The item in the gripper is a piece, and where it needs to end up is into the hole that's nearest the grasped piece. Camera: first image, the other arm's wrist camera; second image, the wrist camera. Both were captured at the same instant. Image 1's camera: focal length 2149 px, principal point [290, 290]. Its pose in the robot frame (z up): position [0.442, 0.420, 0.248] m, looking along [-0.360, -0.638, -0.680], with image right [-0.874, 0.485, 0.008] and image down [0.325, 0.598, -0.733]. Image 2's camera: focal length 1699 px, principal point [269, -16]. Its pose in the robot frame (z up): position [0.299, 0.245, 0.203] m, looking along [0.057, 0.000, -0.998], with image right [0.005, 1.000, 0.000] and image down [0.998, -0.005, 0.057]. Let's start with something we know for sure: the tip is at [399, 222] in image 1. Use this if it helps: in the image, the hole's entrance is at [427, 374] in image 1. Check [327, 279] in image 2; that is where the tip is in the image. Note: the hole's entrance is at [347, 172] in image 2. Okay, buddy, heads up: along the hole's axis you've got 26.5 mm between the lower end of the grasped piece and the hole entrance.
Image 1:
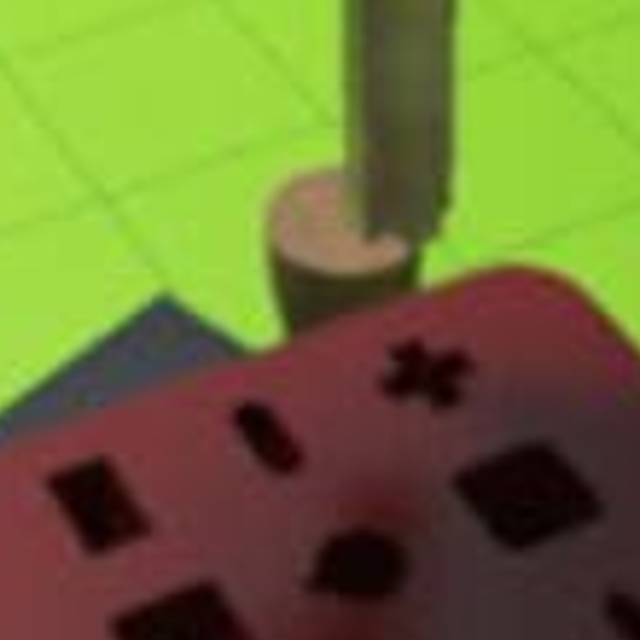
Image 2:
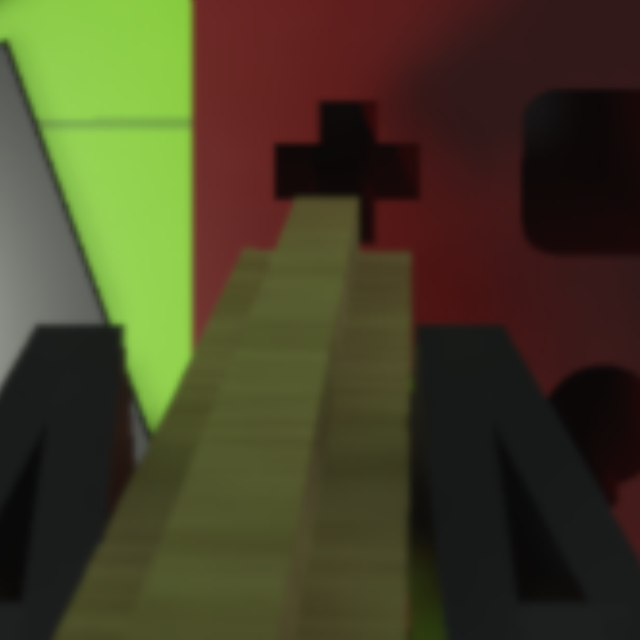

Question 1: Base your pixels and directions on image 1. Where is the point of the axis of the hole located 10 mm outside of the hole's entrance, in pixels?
[431, 320]
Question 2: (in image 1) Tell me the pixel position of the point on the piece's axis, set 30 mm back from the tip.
[399, 16]
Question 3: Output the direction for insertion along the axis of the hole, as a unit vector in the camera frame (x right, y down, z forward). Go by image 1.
[-0.01, 0.73, 0.68]
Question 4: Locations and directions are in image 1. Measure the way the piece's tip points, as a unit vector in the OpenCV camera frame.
[0.03, 0.78, 0.62]
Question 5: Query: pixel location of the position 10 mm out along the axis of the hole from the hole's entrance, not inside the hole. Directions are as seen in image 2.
[352, 191]
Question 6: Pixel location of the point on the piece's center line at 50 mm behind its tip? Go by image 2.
[274, 510]
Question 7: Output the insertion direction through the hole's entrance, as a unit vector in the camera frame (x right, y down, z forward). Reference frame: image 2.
[0.00, -0.06, 1.00]
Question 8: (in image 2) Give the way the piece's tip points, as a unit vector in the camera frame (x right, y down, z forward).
[0.09, -0.05, 0.99]
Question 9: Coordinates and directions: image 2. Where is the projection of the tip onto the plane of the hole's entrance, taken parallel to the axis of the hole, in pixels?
[317, 214]
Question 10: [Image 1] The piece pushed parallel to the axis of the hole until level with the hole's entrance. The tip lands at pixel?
[391, 371]
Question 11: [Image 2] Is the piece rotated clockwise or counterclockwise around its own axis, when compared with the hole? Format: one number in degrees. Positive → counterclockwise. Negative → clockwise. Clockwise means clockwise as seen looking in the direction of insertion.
0
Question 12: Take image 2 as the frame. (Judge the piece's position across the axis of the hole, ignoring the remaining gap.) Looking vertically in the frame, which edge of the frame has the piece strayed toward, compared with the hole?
The bottom edge
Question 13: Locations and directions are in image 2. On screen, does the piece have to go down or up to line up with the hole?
Up
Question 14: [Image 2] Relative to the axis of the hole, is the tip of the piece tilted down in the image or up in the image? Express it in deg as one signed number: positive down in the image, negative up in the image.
0
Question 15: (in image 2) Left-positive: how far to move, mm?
-2.8 mm
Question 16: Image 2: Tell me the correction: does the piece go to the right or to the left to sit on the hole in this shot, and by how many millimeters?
To the right, 2.8 millimeters
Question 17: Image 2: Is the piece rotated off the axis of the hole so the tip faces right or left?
Right
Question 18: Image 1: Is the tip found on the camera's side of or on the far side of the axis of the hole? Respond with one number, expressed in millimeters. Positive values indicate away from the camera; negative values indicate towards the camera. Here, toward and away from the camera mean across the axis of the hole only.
0.1
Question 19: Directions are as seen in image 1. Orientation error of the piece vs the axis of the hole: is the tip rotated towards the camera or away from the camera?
Towards
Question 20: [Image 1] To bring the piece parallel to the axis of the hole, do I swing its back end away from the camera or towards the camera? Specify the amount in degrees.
Towards, 4°
